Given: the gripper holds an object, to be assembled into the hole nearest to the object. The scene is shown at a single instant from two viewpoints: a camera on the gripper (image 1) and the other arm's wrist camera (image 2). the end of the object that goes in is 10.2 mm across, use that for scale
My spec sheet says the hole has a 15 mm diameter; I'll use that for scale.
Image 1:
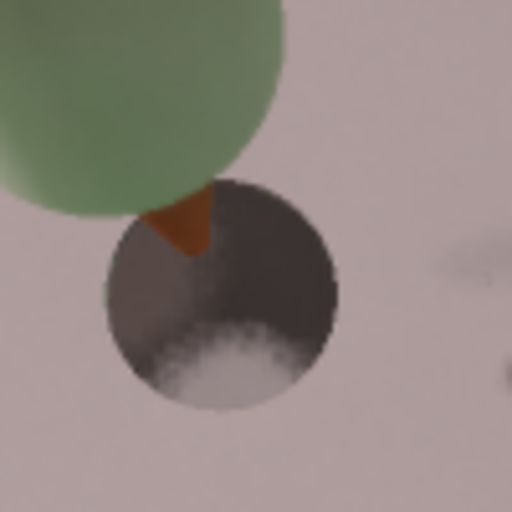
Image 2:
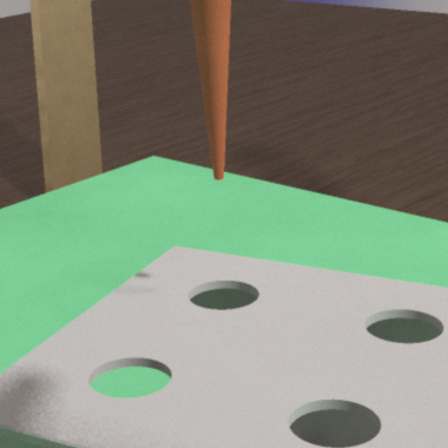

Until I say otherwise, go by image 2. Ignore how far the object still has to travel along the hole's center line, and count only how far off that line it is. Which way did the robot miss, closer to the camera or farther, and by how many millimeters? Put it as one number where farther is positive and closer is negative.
+1.0 mm
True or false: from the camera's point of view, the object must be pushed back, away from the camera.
False
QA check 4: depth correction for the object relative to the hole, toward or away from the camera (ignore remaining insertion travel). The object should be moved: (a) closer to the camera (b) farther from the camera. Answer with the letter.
a
